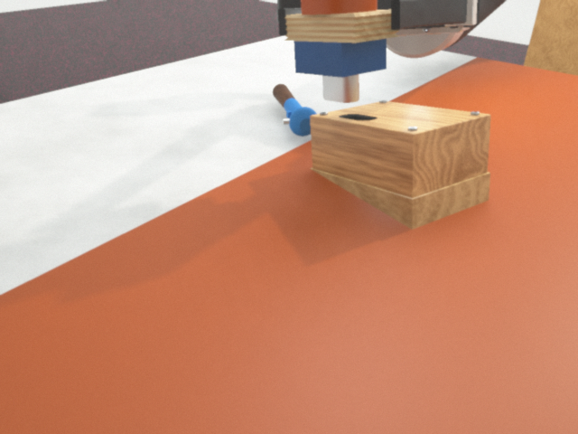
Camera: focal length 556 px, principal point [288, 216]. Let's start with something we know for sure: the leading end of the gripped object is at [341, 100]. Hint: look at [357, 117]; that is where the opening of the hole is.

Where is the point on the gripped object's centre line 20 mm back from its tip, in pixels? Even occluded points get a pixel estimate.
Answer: [340, 60]

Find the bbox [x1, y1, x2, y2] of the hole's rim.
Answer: [340, 114, 375, 120]

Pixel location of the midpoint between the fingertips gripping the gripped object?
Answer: [336, 18]

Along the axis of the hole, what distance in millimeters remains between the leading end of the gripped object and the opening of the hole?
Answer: 10.7 mm

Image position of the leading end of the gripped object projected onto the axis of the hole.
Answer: [357, 96]

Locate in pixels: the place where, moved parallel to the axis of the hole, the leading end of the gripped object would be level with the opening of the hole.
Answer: [341, 120]

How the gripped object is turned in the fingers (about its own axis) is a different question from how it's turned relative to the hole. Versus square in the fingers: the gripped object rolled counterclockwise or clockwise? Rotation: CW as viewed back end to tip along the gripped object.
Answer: clockwise

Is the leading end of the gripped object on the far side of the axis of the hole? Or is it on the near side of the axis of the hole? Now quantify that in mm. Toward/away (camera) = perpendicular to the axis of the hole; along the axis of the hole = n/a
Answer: Unclear from this view: probably between 14.0 mm to the near side and 1.0 mm to the near side. A closer look or another angle would help.

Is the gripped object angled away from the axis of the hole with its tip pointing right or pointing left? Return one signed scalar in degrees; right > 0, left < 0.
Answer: 0

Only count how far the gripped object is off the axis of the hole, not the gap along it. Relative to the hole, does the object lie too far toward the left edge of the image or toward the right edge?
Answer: It lies too far toward the left edge.

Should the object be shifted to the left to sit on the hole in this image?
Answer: No

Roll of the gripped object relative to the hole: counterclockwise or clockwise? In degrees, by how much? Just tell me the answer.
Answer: counterclockwise, 4°
